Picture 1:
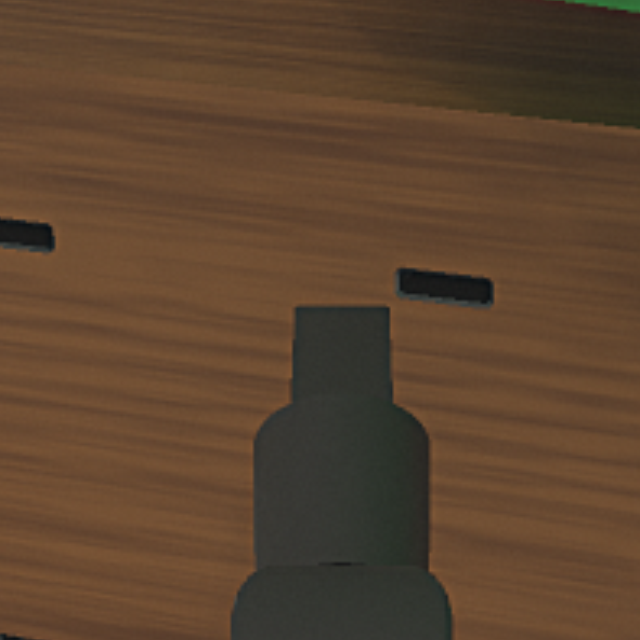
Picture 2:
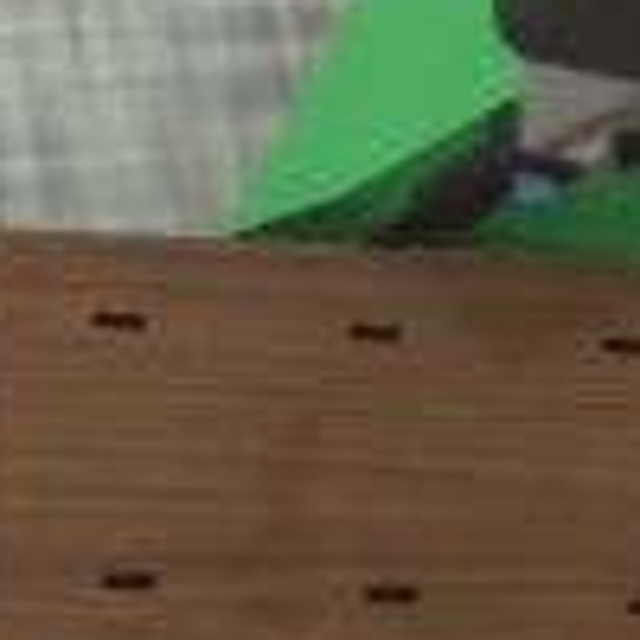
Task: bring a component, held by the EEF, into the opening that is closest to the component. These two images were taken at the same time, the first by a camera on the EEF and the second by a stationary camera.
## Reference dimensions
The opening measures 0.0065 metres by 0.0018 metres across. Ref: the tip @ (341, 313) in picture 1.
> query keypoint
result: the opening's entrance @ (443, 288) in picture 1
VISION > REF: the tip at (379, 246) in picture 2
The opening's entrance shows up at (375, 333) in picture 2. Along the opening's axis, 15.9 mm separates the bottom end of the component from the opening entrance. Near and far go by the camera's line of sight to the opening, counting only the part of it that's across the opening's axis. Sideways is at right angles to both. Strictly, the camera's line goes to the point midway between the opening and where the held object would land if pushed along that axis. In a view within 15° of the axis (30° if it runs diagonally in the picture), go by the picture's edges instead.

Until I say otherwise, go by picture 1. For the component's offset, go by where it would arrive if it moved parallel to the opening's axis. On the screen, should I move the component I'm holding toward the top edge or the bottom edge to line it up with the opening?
bottom

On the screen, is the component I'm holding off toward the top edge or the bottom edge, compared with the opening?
top

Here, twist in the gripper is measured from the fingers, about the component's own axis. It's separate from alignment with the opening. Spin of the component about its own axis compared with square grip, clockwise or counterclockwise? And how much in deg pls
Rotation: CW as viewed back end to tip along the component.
0°

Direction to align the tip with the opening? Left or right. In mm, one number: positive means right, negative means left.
2.7

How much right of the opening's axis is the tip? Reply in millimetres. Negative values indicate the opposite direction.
-2.7

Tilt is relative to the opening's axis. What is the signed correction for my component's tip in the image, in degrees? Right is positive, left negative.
17°

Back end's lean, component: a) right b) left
a

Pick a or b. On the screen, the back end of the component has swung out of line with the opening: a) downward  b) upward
a
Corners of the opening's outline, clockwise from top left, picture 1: (399, 270), (490, 282), (489, 305), (398, 294)
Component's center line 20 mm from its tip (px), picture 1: (341, 491)
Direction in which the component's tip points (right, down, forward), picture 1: [0.00, -0.56, 0.83]
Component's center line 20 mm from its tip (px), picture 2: (463, 191)
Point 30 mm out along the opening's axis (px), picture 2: (430, 221)
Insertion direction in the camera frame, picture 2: [-0.04, 0.46, 0.89]
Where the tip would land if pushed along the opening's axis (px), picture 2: (352, 304)
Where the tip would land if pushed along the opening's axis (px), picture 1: (407, 230)

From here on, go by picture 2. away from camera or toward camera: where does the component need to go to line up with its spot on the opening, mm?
toward camera, 2.4 mm

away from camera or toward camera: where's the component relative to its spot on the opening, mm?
away from camera, 2.4 mm
